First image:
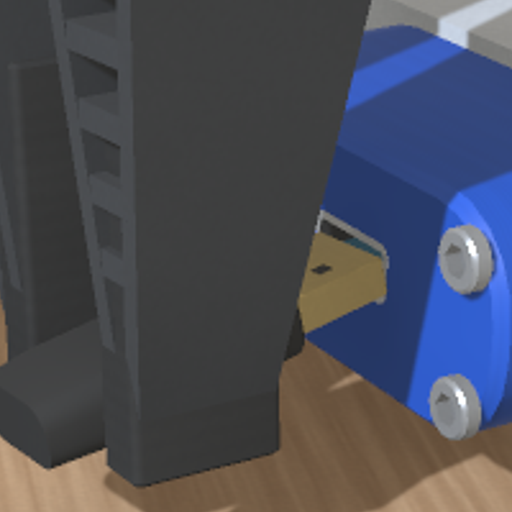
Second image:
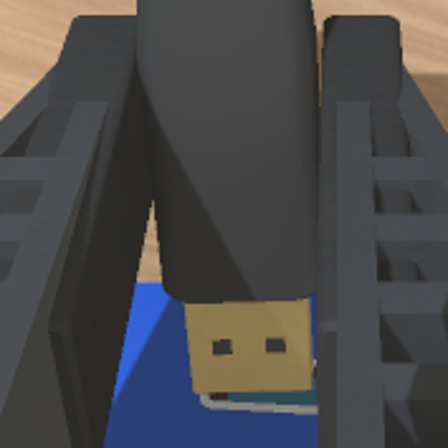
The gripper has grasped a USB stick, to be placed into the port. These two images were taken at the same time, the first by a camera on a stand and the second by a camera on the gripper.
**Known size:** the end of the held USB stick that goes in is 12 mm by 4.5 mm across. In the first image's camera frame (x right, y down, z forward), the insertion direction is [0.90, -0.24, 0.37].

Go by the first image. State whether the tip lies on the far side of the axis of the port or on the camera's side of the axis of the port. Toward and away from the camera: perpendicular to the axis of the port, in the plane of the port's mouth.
camera's side
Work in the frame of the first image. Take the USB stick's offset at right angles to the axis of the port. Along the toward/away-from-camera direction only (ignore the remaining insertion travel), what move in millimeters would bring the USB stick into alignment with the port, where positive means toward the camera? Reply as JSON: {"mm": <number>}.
{"mm": -1.7}
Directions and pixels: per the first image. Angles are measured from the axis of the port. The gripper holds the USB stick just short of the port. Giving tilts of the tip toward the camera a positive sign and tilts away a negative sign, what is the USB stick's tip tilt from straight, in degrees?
+2°
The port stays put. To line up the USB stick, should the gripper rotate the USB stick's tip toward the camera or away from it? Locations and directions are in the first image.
Rotate the tip 2° away from the camera.
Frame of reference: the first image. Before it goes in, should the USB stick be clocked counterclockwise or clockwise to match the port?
clockwise
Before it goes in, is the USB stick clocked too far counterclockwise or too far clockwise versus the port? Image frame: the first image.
counterclockwise
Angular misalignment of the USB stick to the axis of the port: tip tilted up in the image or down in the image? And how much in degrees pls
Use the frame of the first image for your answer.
up, 11°
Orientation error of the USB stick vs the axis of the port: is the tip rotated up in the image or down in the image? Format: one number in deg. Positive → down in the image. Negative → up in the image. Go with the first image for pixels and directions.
-11
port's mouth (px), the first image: (350, 256)
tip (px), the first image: (353, 261)
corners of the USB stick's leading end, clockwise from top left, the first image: (319, 230), (382, 257), (389, 294), (326, 266)
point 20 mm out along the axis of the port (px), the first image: (192, 291)
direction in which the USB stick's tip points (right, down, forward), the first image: [0.85, -0.43, 0.31]
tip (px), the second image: (254, 378)
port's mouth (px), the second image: (272, 383)
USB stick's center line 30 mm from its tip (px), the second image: (233, 113)
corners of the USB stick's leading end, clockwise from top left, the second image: (198, 366), (313, 363), (312, 391), (192, 395)
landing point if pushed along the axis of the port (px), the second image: (254, 383)
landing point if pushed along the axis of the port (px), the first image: (359, 260)
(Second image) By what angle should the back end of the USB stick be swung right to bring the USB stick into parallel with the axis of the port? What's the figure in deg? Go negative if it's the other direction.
+1
